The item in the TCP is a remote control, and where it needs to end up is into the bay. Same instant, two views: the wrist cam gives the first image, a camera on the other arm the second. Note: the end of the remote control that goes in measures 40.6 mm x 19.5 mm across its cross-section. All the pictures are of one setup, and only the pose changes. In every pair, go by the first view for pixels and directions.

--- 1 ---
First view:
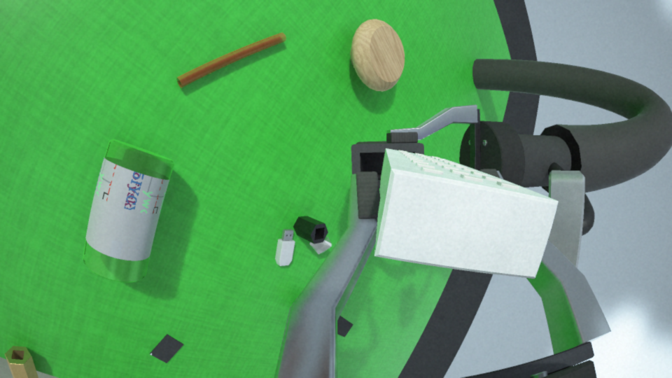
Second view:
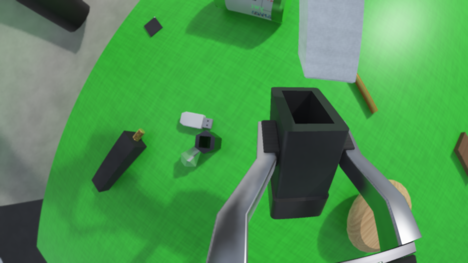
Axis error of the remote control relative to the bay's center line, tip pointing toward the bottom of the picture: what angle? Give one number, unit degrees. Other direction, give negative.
0
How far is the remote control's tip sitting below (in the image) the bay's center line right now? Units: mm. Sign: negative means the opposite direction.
-1.3
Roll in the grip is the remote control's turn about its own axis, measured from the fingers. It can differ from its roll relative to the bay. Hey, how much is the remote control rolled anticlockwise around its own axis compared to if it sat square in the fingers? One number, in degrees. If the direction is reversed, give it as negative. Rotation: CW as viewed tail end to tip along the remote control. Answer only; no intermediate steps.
-11
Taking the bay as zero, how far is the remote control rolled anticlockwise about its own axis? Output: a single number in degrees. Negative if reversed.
-11
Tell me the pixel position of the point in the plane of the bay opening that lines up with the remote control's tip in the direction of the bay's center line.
[409, 164]
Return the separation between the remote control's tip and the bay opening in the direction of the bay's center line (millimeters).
27.3 mm

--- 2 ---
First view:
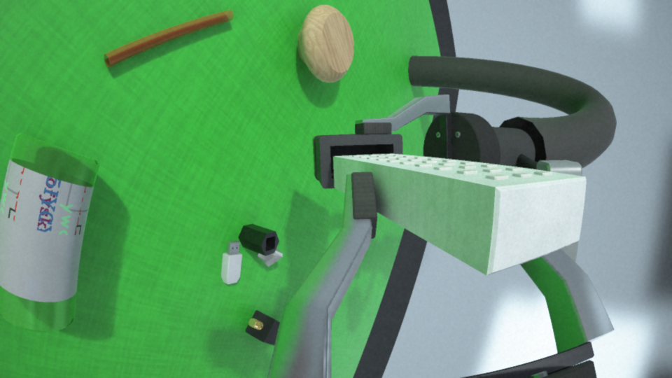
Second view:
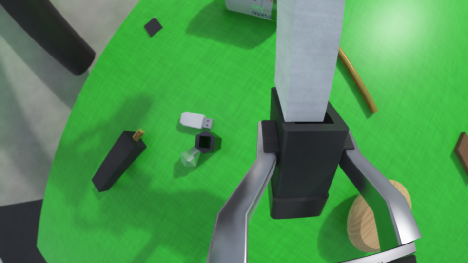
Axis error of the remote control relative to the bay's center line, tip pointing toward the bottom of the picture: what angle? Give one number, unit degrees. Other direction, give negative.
0
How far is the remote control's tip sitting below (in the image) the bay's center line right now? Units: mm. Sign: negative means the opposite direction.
+5.7
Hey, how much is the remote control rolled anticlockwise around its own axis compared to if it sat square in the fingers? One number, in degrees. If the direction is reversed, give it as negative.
0
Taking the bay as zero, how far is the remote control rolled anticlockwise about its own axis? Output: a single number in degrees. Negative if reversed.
0
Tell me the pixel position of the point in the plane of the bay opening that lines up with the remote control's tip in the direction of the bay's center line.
[363, 169]
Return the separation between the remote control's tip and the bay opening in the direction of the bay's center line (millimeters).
2.7 mm

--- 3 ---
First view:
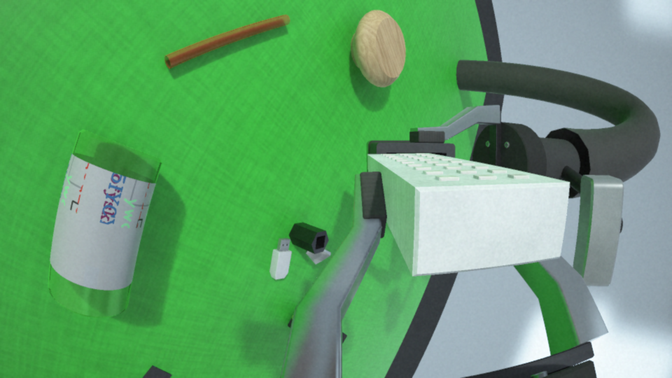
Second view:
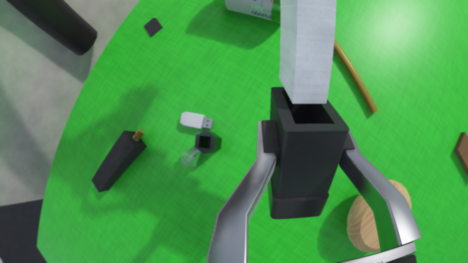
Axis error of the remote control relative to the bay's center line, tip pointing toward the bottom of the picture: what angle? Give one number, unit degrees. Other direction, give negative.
0
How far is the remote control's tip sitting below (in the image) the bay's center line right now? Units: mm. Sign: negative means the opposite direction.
+0.2
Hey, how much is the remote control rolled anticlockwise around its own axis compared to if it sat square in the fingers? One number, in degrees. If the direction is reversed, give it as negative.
0
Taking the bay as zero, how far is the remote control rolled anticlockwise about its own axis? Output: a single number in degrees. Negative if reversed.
+1
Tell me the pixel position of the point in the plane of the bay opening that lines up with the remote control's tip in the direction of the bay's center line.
[397, 168]
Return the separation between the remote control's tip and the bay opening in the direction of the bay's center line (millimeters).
3.1 mm
